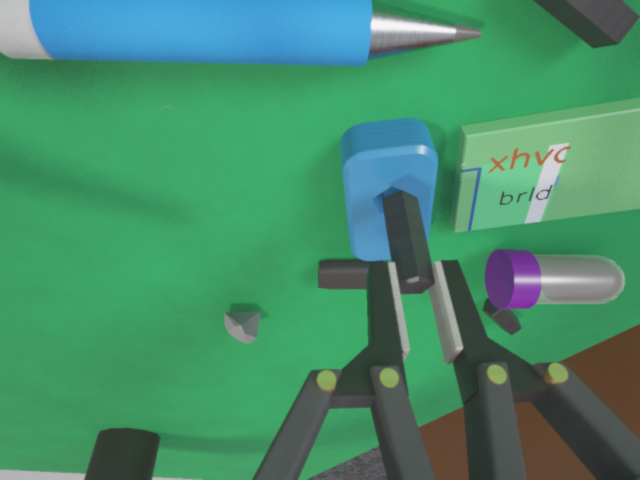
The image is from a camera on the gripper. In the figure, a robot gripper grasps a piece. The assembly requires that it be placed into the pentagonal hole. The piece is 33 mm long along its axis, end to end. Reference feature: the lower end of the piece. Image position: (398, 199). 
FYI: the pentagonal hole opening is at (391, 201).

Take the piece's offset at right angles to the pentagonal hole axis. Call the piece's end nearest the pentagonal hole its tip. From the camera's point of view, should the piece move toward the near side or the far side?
Toward the far side.
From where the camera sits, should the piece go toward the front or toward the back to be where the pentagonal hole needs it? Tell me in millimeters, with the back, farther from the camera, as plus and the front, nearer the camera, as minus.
+8.1 mm
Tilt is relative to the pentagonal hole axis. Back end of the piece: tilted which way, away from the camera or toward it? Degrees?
Away from the camera, 9°
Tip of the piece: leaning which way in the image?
Right
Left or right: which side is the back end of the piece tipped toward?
Left
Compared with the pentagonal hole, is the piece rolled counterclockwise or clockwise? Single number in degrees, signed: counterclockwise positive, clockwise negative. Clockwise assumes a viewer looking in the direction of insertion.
-8
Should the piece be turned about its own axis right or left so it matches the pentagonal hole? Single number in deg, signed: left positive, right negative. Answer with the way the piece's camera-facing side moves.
8
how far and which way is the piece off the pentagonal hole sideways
2.3 mm right
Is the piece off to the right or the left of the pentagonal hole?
It's off to the right.
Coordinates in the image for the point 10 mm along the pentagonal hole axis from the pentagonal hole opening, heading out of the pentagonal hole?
(395, 220)
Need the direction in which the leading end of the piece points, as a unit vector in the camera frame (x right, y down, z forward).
[-0.04, -0.85, 0.52]
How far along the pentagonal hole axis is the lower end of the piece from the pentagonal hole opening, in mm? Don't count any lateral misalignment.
8.0 mm
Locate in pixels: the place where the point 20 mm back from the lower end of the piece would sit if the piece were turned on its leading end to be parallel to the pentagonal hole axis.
(407, 244)
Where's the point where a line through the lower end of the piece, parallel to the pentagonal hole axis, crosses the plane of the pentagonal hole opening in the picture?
(394, 184)
